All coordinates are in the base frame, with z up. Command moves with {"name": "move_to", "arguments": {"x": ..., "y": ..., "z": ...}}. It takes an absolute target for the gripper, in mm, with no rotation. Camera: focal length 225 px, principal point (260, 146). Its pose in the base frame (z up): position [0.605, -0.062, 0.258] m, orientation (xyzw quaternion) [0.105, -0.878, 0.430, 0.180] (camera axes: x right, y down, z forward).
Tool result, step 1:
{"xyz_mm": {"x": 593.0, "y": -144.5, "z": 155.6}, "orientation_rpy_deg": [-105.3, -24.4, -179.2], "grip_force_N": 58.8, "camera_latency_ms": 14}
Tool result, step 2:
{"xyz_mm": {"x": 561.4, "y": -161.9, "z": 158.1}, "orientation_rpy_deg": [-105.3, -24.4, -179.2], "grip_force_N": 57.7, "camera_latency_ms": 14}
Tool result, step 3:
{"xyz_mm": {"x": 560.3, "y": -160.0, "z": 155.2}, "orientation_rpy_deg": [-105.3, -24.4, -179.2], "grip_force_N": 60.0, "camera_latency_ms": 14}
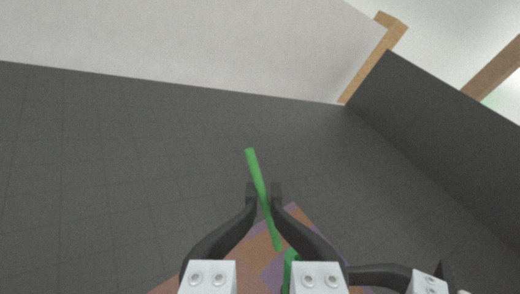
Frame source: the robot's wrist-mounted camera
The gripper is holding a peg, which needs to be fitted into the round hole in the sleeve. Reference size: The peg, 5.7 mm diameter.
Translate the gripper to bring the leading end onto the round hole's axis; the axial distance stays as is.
{"name": "move_to", "arguments": {"x": 549.4, "y": -154.7, "z": 161.7}}
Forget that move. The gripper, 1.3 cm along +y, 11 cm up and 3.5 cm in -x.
{"name": "move_to", "arguments": {"x": 525.3, "y": -147.0, "z": 265.2}}
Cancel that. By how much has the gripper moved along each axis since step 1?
{"x": -32.7, "y": -15.5, "z": -0.4}
